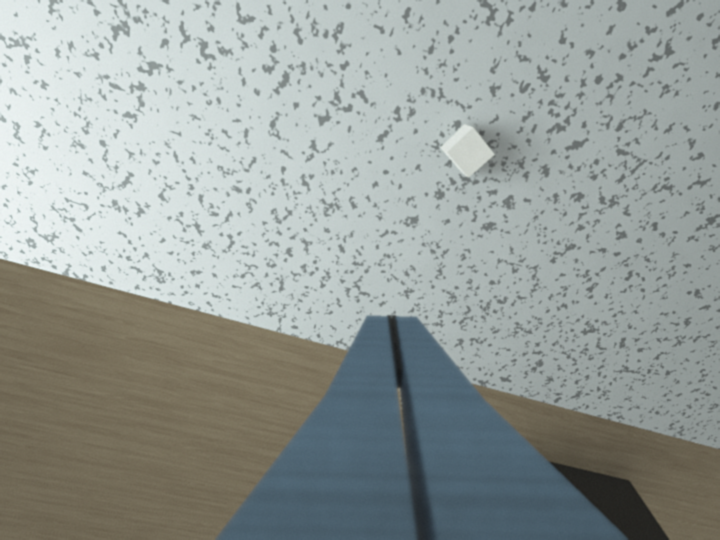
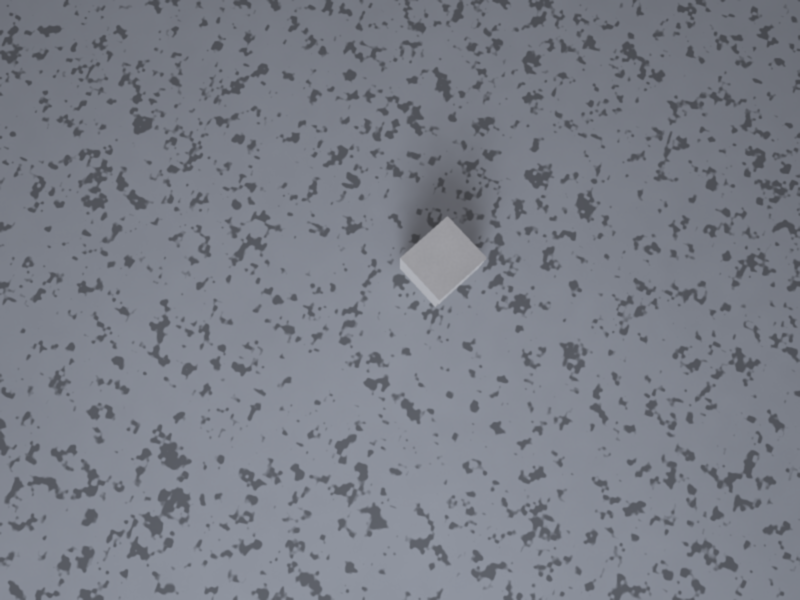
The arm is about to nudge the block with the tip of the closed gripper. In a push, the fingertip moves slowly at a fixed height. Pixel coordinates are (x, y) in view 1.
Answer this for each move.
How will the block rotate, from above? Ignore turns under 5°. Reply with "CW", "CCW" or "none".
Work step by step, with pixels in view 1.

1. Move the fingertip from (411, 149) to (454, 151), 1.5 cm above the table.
Center of mass: (466, 150)
The line of the push goes through the center of mass.
That leaves almost no lever to turn it.
Answer: none
